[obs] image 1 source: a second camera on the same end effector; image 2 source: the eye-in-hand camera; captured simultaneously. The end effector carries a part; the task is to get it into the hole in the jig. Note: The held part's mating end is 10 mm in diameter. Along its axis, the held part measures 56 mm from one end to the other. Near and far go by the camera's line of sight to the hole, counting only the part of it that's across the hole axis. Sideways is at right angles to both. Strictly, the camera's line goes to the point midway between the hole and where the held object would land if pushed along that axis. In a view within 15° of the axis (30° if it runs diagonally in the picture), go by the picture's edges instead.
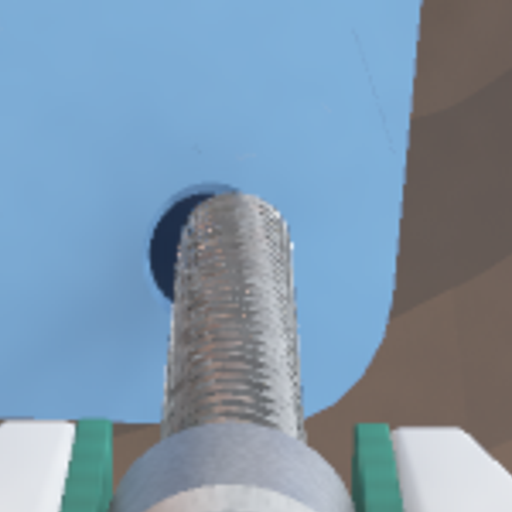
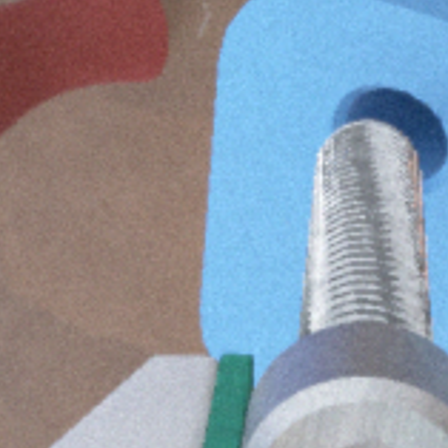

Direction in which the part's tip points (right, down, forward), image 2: [0.02, -0.18, 0.98]
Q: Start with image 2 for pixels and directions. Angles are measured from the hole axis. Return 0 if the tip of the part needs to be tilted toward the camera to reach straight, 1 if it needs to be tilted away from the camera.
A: 0
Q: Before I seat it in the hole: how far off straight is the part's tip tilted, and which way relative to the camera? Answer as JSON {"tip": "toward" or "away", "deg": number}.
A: {"tip": "away", "deg": 24}
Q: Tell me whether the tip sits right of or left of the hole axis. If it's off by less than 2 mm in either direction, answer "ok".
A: ok
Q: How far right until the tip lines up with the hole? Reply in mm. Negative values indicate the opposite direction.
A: 0.5
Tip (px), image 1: (234, 242)
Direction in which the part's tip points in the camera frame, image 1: [0.02, -0.18, 0.98]
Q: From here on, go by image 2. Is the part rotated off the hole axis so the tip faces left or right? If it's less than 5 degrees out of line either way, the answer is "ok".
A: Left
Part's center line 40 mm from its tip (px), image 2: (365, 374)
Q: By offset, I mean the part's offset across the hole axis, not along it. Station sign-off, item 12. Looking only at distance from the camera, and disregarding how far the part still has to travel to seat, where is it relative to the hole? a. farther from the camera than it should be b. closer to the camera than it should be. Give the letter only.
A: a
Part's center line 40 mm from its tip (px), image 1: (232, 475)
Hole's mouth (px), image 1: (208, 253)
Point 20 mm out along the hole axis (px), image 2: (305, 265)
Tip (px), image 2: (367, 166)
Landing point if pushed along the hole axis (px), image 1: (222, 238)
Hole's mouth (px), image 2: (392, 141)
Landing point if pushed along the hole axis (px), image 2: (379, 149)
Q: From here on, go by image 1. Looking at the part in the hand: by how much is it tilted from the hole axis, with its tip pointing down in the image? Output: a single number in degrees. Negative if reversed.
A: -21
